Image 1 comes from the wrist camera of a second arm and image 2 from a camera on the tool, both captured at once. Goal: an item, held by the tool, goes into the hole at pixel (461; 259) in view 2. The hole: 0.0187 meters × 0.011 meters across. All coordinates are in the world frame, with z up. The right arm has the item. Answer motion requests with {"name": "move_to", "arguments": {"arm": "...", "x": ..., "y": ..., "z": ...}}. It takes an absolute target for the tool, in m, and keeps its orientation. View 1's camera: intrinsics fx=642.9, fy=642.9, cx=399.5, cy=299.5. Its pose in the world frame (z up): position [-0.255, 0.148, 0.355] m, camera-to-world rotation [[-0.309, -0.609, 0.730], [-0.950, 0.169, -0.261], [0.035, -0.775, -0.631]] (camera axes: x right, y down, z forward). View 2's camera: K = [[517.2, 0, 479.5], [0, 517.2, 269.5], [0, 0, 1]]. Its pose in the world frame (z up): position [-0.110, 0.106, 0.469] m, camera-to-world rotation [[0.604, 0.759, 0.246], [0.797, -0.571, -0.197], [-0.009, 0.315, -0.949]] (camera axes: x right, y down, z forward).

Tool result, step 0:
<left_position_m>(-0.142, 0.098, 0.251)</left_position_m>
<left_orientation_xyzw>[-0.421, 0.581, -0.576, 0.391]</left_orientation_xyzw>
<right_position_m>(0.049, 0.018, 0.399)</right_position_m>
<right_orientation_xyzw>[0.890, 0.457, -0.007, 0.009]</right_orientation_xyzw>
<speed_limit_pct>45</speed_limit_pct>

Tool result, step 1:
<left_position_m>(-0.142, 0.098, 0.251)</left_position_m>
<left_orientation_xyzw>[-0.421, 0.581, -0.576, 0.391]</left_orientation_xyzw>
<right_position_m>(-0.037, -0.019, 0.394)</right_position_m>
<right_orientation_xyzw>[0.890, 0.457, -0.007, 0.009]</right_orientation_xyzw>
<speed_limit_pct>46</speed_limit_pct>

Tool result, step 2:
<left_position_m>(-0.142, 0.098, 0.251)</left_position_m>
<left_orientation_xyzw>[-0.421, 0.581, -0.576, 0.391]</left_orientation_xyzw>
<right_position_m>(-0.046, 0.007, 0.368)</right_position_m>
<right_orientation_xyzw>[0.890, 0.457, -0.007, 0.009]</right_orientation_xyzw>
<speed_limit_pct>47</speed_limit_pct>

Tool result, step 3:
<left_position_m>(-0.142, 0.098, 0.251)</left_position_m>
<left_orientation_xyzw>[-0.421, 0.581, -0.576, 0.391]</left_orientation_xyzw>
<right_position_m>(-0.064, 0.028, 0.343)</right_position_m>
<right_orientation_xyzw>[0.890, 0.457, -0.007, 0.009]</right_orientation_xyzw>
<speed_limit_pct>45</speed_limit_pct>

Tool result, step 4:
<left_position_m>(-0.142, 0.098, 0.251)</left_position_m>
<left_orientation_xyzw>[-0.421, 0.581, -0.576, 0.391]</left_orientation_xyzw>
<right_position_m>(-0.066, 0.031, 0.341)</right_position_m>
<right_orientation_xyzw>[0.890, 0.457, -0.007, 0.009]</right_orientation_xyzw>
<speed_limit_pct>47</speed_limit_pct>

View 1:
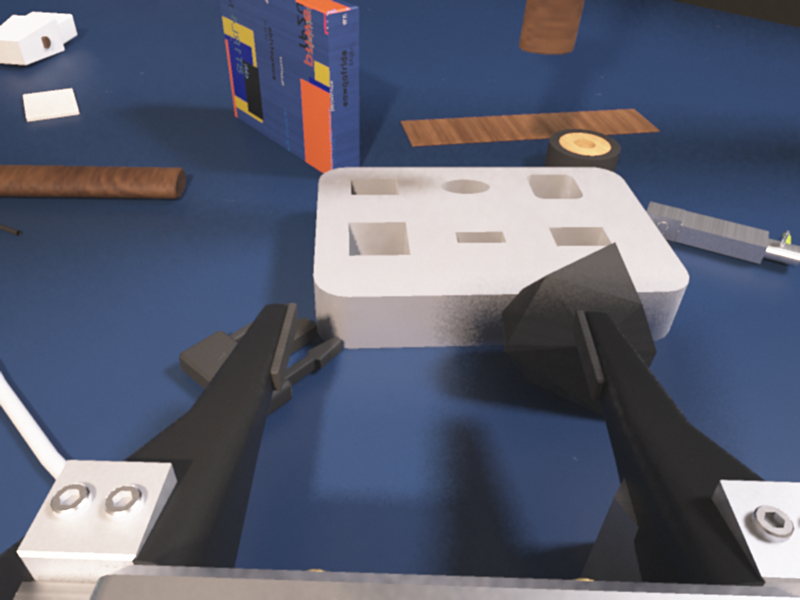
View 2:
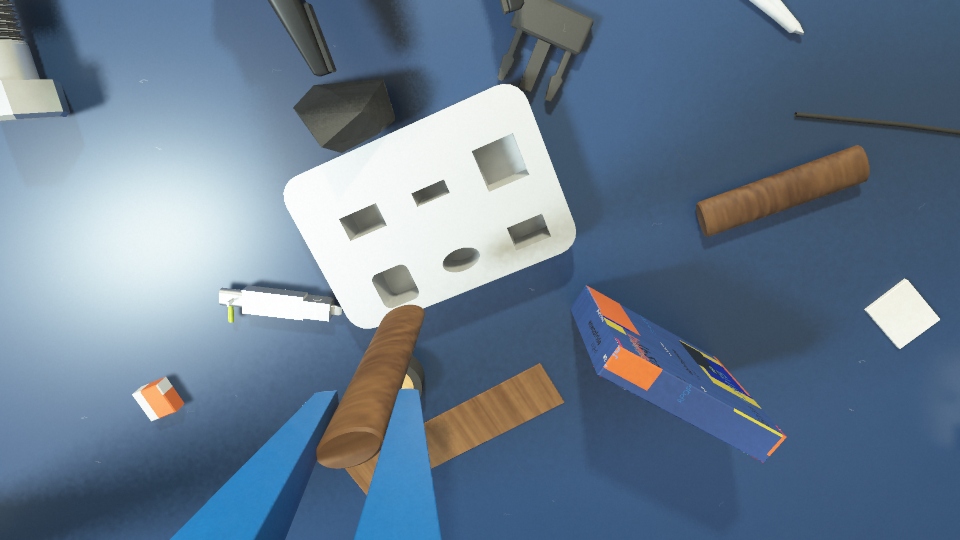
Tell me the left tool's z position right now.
0.251 m

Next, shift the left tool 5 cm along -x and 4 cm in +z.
{"name": "move_to", "arguments": {"arm": "left", "x": -0.192, "y": 0.098, "z": 0.291}}
